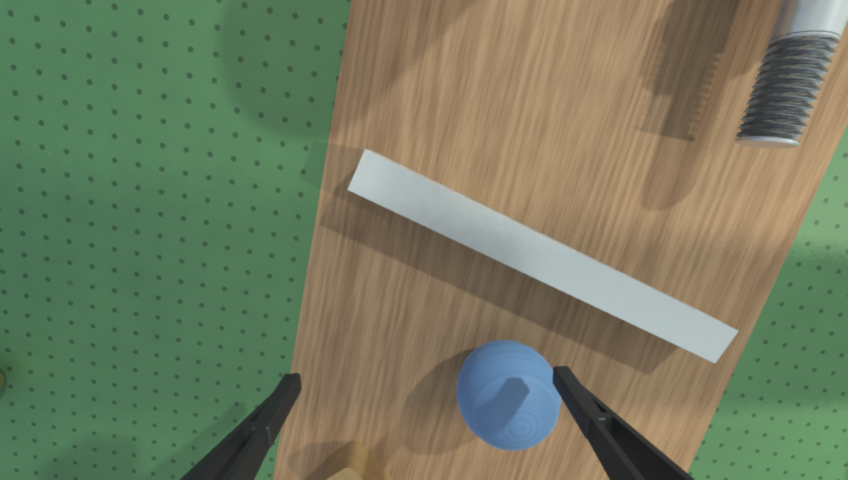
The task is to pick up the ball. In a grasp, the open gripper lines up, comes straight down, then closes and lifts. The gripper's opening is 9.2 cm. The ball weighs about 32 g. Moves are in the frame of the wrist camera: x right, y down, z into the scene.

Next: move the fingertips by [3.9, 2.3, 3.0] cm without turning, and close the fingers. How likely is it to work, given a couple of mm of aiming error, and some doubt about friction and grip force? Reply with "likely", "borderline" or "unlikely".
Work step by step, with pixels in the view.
Open fingertips: [410, 405] and [613, 399]
Their height above the table: 2.8 cm
Way in: clear.
The fingers overlap it by 1.8 cm from their tips.
Width at the pads: 4.4 cm
Once gripped, the pads press on it about 10° from head-on.
Weight: about 32 g
Center of mass: [506, 392], 0.2 cm horizontally from the middle of where it's gripped
The pads can hold that.
Answer: likely

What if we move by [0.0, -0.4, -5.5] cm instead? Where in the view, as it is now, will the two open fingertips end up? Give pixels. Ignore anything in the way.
[210, 466] and [646, 454]

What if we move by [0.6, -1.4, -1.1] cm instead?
[308, 353] and [583, 345]

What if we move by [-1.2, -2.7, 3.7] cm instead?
[304, 292] and [499, 287]

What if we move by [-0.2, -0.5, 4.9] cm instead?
[331, 331] and [512, 327]

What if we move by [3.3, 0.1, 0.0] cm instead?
[391, 384] and [641, 377]

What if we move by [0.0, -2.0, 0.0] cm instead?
[301, 325] and [552, 319]

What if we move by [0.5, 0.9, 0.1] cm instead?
[315, 403] and [563, 397]
